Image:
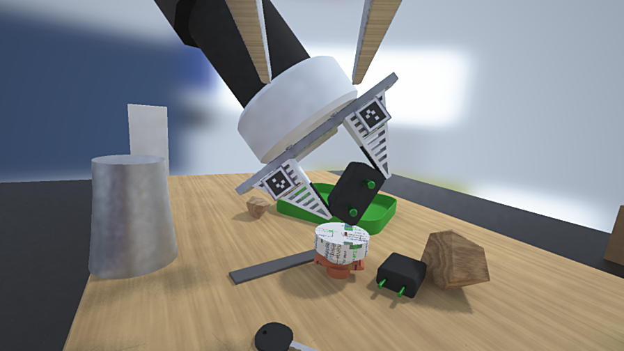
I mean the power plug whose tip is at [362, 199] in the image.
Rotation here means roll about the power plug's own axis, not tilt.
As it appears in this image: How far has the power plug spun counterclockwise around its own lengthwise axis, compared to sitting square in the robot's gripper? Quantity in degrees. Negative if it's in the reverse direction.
22.0
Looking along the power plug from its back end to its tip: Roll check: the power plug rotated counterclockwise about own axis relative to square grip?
no
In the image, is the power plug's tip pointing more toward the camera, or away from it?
toward
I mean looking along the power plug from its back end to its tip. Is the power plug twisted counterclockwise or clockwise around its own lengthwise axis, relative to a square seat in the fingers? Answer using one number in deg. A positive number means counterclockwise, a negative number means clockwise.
-22.0
